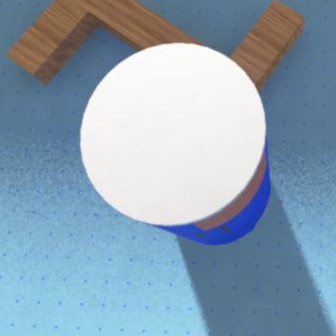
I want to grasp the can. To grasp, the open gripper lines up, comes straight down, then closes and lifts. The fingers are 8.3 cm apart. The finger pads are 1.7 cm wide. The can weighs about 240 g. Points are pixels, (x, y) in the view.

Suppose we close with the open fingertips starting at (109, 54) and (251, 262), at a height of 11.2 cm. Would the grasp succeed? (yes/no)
yes
